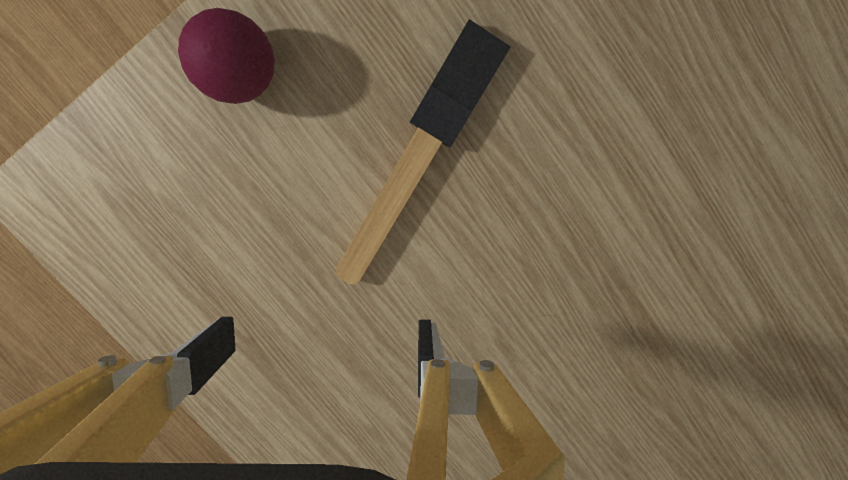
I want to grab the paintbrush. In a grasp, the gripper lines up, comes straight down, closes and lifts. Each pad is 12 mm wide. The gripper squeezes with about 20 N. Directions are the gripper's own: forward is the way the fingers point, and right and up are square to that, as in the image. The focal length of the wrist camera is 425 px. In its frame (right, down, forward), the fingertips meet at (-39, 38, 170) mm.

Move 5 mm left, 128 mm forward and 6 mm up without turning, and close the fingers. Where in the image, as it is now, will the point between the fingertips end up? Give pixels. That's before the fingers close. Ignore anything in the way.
(358, 248)

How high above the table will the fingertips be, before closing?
5 mm

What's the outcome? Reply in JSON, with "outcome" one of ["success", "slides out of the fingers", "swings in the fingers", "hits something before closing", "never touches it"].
{"outcome": "success"}
